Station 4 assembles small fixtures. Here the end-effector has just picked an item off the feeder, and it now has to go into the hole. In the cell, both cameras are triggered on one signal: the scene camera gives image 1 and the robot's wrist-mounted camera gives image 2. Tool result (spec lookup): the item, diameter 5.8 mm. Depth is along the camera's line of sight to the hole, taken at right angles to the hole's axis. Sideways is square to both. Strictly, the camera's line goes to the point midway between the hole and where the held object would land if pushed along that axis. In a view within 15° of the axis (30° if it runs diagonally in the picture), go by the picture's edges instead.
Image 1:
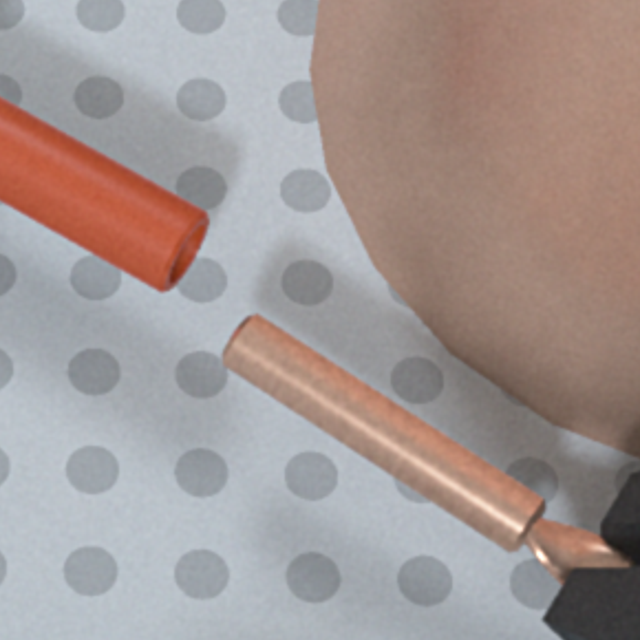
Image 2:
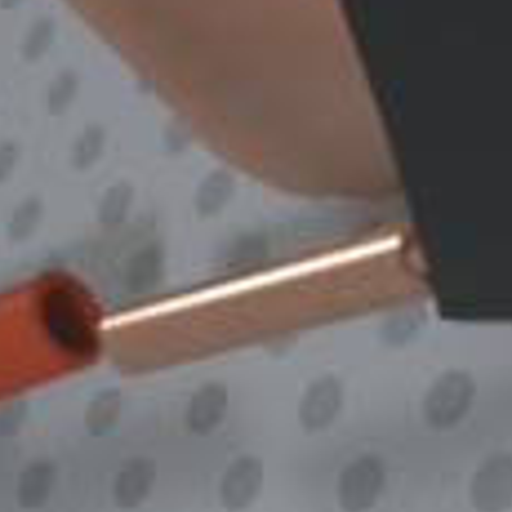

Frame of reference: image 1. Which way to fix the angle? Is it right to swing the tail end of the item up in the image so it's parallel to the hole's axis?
Yes
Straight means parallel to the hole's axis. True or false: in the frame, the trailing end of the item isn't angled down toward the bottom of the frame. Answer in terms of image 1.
False
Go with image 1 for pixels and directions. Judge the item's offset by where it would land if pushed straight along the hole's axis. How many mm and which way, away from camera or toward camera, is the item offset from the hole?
3 mm toward the camera.
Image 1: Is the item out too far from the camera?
No
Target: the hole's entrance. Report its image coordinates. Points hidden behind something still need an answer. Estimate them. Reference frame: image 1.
[187, 254]
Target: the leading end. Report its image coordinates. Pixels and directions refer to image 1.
[235, 336]
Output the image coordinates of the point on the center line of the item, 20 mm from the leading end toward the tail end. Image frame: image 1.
[421, 457]
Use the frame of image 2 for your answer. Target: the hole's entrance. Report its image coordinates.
[71, 318]
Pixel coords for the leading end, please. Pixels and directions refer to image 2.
[121, 343]
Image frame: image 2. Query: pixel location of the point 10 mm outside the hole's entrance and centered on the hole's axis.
[151, 286]
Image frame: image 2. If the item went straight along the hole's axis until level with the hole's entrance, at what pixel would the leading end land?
[53, 369]
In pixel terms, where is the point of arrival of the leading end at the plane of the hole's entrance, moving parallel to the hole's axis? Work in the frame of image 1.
[156, 291]
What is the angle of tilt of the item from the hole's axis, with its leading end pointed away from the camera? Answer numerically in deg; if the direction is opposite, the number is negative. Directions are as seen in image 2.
-1
